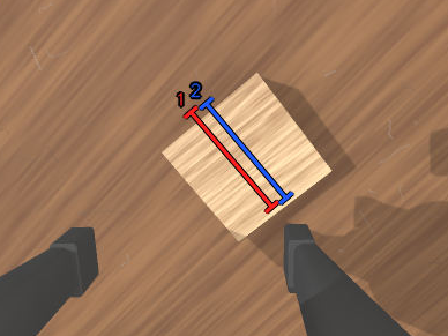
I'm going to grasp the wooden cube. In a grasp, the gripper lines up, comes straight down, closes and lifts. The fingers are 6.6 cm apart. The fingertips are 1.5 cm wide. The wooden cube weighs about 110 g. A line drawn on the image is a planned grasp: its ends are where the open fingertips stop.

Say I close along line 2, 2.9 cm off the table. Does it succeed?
Yes.
